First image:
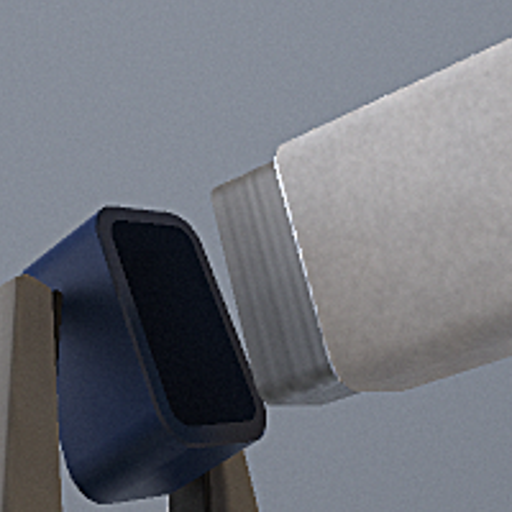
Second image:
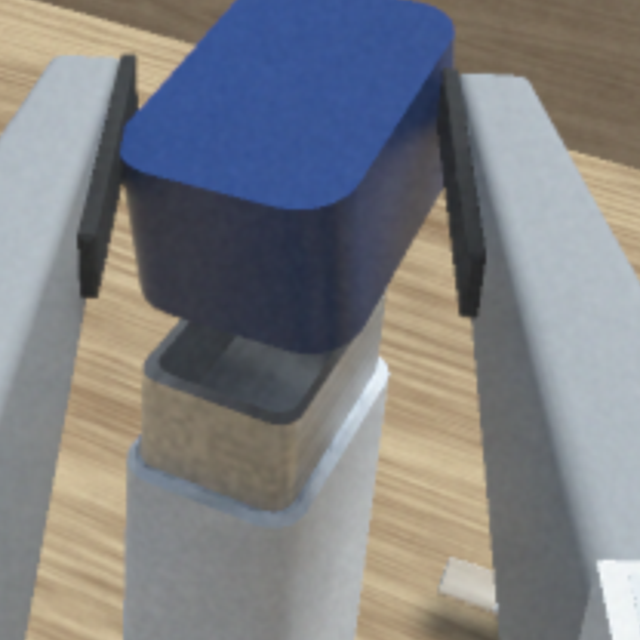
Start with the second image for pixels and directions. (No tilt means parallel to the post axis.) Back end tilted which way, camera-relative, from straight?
Toward the camera.
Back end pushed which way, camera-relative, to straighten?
Away from the camera.
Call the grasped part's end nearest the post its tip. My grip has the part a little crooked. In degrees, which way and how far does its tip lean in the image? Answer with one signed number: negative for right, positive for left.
-7°
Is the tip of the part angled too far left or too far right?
Too far right
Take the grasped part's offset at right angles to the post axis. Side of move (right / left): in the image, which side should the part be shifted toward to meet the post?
Left
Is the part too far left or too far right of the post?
right
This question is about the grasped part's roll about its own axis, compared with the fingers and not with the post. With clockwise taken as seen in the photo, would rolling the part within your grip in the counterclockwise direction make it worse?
No
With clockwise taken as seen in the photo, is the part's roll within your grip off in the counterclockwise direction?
No
